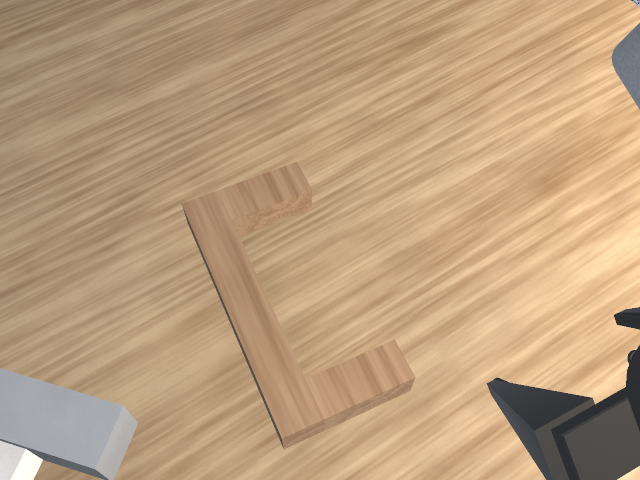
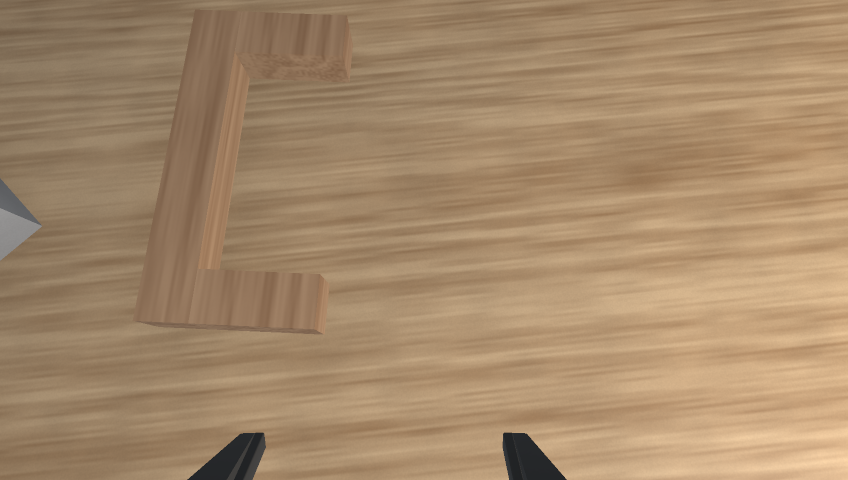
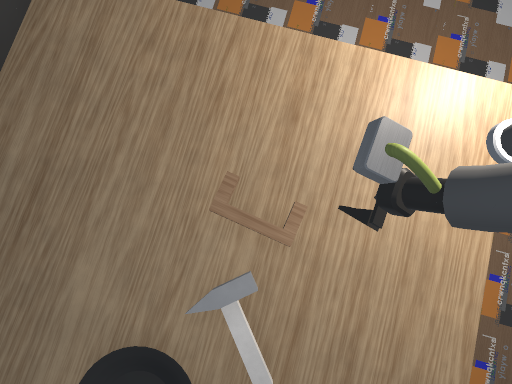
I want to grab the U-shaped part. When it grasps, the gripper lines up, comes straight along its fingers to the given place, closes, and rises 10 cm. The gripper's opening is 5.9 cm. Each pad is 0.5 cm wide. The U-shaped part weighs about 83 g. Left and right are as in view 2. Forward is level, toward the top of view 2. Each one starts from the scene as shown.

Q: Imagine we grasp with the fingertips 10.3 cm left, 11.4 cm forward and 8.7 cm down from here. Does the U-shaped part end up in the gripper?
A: Yes.

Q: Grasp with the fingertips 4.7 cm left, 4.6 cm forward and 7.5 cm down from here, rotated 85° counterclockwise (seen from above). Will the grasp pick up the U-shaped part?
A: No.

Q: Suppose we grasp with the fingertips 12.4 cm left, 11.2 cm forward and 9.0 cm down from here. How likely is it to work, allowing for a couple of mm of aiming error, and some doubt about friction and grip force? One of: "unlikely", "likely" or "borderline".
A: unlikely

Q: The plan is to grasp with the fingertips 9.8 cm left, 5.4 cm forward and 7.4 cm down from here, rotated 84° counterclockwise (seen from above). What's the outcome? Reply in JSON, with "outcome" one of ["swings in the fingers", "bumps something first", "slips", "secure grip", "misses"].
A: {"outcome": "misses"}

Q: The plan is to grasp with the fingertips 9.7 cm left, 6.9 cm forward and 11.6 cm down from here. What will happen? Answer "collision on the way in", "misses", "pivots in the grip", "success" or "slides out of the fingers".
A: collision on the way in

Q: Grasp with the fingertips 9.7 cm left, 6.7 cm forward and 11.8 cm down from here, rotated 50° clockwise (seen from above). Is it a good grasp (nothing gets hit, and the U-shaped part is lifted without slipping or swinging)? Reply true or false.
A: false

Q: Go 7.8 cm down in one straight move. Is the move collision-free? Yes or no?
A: Yes

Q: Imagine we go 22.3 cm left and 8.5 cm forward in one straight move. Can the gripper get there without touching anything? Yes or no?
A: Yes

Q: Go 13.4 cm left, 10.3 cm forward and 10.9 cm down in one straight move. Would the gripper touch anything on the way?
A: Yes.
